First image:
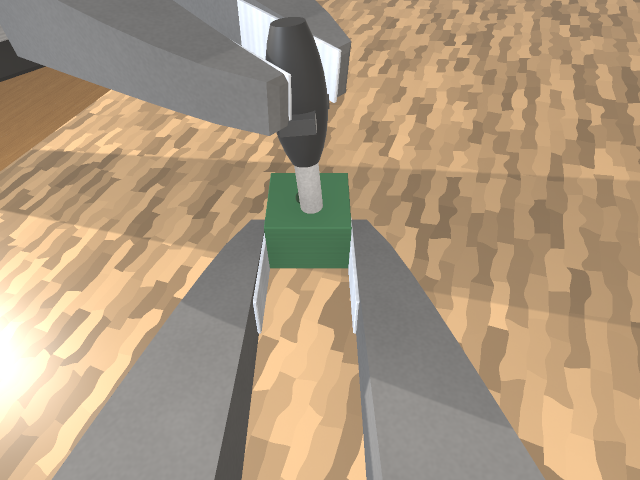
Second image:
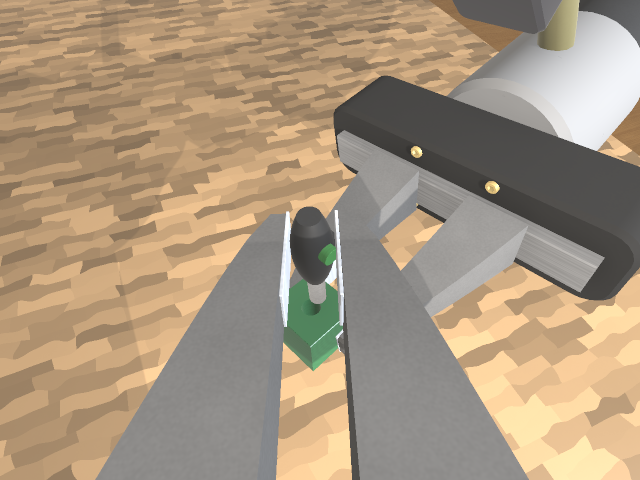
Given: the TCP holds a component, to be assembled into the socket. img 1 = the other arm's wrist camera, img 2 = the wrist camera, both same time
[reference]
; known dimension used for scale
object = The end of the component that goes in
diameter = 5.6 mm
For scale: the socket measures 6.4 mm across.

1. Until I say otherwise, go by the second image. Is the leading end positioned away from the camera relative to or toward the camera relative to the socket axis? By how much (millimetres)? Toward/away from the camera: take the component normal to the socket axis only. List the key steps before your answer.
The second image: leading end at [317, 296], socket at [311, 307]
The first image: leading end at [311, 207], socket at [307, 197]
Let g be the gap along the axis, d the offset away from the second image's camera, and s the offset to the right in the second image
s ≈ 2.5 mm
In the second image it looks 3.2 mm out along the axis: 0.57 g + 0.82 d - 0.01 s = 3.2
In the first image it looks -2.5 mm out along the axis: 0.74 g - 0.46 d - 0.5 s = -2.5
Solving: g = 0.5 mm, d = 3.6 mm
Answer: 3.6 mm away
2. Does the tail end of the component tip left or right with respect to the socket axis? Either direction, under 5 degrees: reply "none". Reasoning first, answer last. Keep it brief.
Leading end at [317, 296]
30 mm back along its center line: [311, 244]
If it were straight, that would be at [313, 232]
The difference has a component of 2.8 px left
At about 3.65 px/mm, that's 2.8 / 3.65 = 0.8 mm
Its tail end leans asin(0.8 / 30) = 2° that way, so its leading end points right
Answer: none
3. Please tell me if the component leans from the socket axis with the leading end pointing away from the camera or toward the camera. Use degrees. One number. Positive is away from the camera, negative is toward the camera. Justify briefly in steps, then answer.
If it were straight, the component would be seen about 36° from end-on
It's seen about 28° from end-on
Its tail end leans 36 - 28 = 8° toward the camera, so its leading end points away from the camera
Answer: 8
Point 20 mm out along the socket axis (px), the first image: [305, 129]
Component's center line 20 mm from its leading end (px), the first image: [302, 133]
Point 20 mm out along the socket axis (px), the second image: [307, 267]
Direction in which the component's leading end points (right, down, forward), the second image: [0.05, 0.59, 0.81]
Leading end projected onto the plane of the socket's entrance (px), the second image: [317, 297]
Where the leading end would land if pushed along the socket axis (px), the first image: [311, 208]
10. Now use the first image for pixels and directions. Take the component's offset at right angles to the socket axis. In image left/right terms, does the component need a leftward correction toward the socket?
Yes
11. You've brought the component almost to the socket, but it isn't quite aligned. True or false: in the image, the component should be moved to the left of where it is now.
True
